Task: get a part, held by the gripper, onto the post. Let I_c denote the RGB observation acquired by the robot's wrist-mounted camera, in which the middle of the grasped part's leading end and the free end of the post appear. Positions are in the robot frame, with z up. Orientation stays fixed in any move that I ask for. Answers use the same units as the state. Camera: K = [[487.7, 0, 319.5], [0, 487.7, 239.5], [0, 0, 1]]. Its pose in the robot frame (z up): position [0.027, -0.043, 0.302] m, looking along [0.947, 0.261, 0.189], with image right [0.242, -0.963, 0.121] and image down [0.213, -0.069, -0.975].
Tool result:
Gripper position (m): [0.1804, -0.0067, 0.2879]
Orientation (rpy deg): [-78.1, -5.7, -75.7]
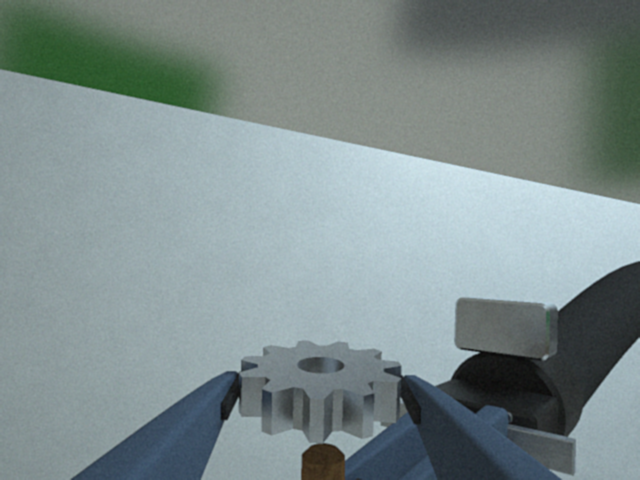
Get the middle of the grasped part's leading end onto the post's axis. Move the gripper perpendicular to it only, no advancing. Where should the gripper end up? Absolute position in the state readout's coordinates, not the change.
[0.1738, -0.0098, 0.2868]

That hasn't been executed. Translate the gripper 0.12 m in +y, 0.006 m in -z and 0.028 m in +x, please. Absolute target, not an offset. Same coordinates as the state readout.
[0.2084, 0.1133, 0.2819]
